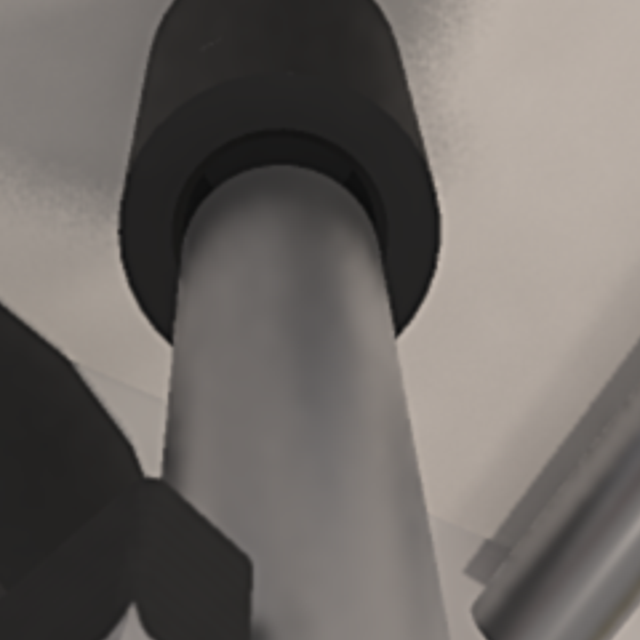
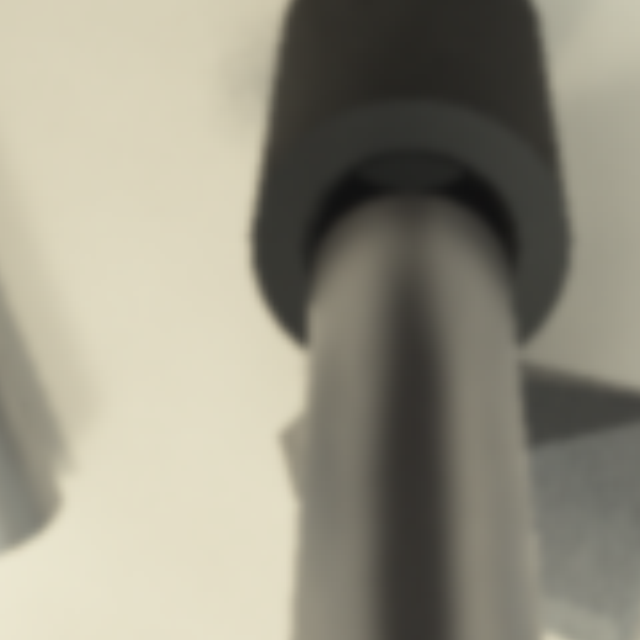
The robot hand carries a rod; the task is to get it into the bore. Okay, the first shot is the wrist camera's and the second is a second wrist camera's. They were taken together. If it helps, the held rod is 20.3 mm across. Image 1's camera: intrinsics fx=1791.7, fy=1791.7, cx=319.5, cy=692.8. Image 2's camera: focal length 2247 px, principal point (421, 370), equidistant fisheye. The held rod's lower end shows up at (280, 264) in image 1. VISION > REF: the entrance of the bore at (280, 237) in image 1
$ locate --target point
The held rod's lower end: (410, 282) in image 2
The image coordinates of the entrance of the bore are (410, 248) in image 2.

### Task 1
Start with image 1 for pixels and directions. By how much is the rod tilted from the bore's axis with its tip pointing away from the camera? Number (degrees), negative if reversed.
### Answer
1

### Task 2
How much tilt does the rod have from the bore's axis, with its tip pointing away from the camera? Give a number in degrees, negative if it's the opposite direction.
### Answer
1

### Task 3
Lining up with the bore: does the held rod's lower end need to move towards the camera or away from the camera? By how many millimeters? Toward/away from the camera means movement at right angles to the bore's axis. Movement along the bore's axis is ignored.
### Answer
0.0 mm
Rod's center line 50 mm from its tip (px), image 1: (290, 479)
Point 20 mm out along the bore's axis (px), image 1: (282, 308)
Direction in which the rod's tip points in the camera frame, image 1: [-0.03, -0.54, 0.84]
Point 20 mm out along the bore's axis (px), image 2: (410, 337)
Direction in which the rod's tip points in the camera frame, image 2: [-0.01, -0.50, 0.87]
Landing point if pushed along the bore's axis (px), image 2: (410, 248)
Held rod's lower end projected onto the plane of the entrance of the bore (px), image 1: (279, 237)
